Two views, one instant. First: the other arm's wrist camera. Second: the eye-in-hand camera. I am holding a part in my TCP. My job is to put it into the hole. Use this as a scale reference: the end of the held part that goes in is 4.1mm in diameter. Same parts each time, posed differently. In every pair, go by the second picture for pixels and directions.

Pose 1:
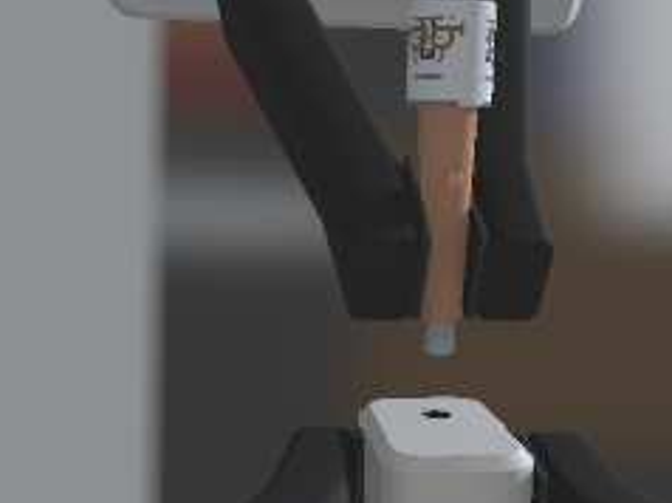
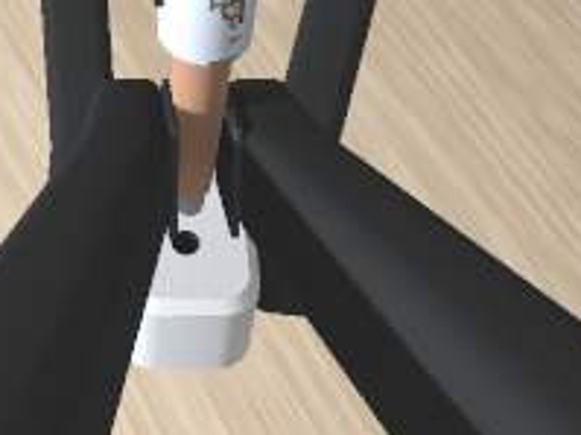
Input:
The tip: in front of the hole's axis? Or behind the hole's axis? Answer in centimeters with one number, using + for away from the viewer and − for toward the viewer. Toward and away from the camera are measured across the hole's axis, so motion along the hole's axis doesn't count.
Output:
0.00

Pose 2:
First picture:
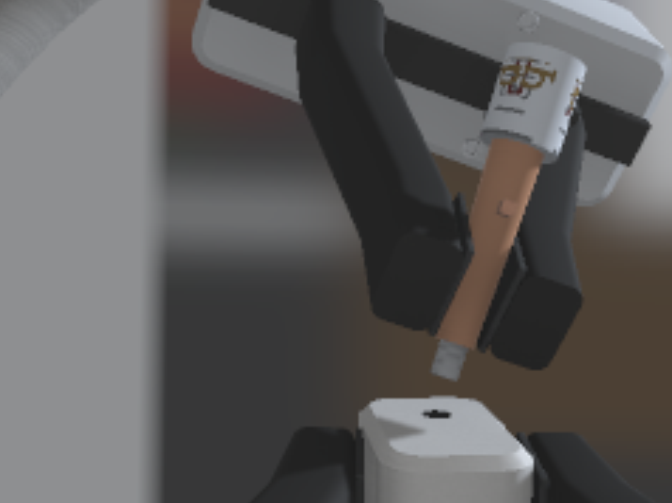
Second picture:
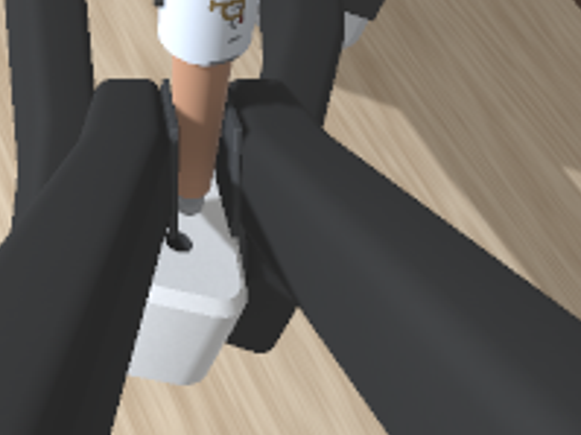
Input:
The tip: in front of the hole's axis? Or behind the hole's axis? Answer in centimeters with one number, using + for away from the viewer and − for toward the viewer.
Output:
+0.12

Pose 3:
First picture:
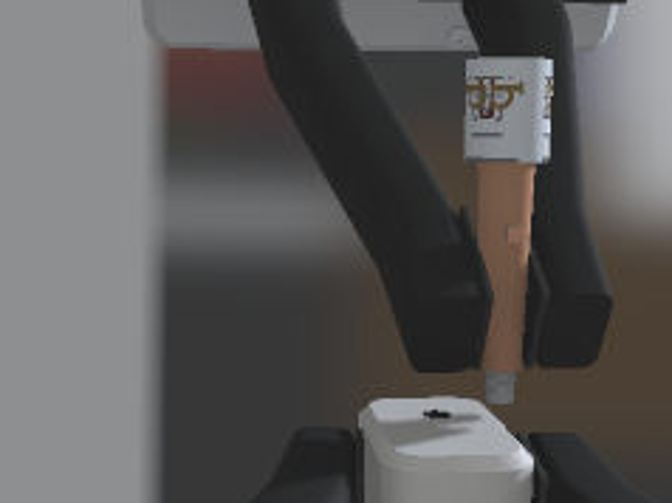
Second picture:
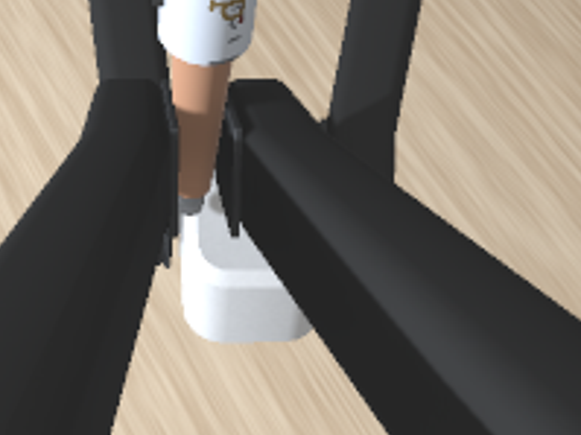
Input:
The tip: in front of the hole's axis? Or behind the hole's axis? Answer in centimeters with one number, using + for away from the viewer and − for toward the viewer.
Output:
-0.11
